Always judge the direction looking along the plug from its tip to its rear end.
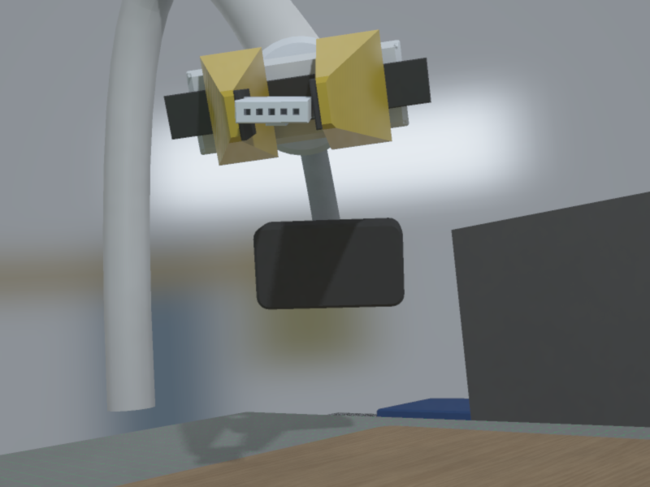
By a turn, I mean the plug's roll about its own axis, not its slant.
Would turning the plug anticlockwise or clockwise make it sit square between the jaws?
anticlockwise
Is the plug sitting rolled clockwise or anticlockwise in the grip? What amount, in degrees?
clockwise, 8 degrees
